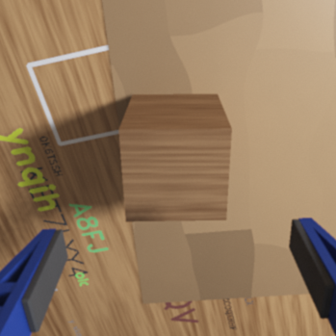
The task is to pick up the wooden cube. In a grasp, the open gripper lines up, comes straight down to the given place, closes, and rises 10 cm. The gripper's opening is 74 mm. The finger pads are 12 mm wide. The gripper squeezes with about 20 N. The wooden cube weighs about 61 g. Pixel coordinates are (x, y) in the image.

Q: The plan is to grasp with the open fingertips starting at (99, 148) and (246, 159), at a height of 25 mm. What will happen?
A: It's held firmly, and lifts cleanly.
